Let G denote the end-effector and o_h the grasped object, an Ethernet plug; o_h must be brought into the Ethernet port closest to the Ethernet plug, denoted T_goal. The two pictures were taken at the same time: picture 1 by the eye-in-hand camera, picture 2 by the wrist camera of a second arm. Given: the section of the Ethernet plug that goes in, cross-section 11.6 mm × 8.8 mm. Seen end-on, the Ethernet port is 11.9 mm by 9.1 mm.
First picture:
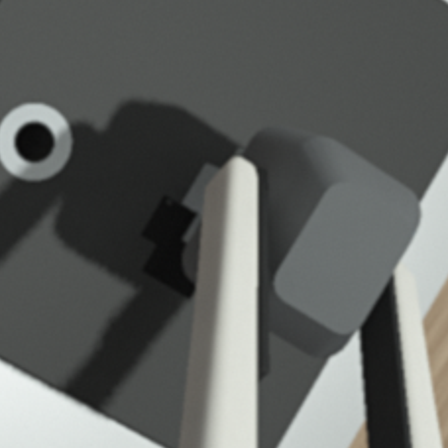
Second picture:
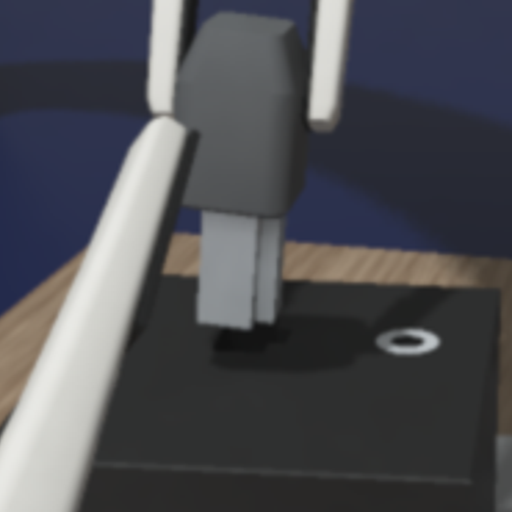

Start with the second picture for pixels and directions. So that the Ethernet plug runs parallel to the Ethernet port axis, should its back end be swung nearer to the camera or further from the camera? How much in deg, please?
1.5 degrees nearer
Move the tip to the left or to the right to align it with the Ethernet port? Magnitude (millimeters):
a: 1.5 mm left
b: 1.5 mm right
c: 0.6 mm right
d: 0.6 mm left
b
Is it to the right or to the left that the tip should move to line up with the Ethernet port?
Right
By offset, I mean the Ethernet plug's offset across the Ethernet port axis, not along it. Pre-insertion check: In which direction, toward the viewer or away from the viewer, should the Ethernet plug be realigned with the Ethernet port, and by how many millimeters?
Away from the viewer, 4.8 mm
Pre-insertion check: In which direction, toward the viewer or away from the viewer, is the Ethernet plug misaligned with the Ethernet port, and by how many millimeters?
Toward the viewer, 4.8 mm
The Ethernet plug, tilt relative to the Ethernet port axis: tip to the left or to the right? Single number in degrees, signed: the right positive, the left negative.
-5.7
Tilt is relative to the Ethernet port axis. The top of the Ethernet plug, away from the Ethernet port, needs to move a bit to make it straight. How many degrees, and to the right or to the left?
5.7° to the left
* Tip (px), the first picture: [234, 209]
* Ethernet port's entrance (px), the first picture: [192, 239]
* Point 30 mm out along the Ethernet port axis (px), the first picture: [300, 285]
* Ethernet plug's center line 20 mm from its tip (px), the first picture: [289, 234]
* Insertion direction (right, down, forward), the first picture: [-0.37, -0.18, 0.91]
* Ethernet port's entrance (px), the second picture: [246, 334]
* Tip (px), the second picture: [233, 312]
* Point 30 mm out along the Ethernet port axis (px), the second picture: [235, 105]
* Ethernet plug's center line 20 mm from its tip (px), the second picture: [242, 156]
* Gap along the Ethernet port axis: 5.0 mm
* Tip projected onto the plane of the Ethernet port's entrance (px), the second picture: [235, 348]
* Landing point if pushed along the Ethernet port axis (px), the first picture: [218, 203]
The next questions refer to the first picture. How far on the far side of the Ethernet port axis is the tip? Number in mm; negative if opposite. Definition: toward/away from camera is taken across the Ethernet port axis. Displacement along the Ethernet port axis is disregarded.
1.3
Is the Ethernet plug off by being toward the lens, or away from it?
Away from the lens, 1.3 mm.
